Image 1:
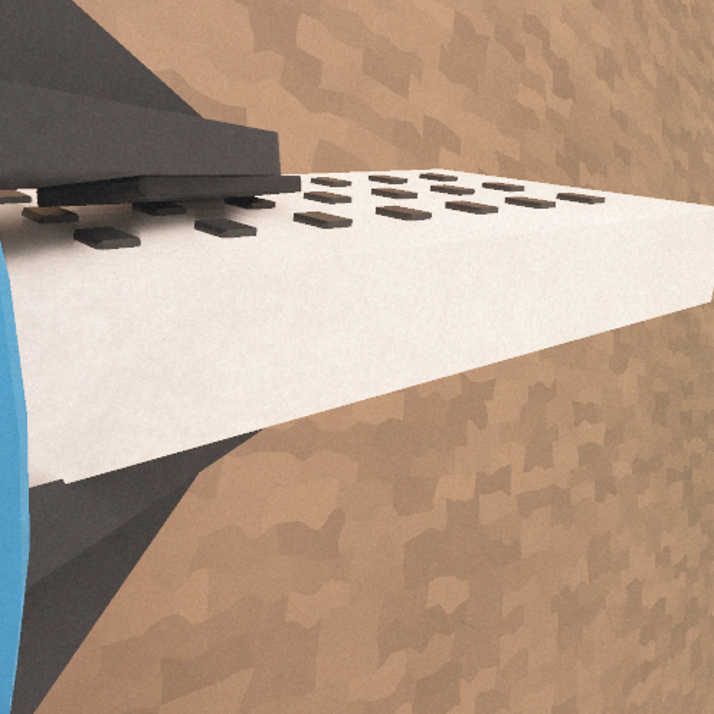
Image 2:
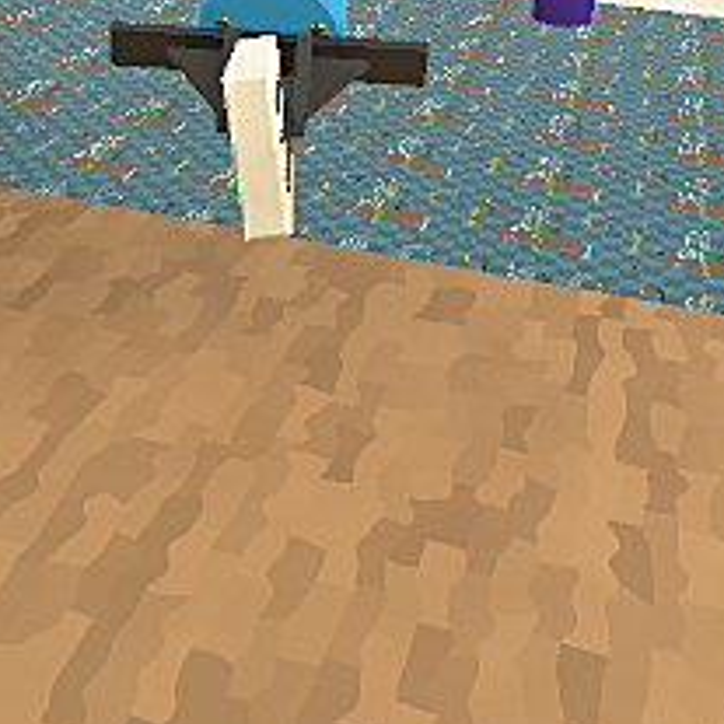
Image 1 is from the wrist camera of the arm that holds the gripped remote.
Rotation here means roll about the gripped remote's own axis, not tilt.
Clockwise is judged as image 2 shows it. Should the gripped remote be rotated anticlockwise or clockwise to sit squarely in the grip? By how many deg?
clockwise, 12°
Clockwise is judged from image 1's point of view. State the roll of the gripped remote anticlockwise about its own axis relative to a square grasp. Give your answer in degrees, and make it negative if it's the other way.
-12
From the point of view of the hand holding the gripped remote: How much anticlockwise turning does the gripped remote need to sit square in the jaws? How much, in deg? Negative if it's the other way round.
12
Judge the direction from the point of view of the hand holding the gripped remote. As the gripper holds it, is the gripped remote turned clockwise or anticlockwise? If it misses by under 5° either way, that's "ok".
clockwise
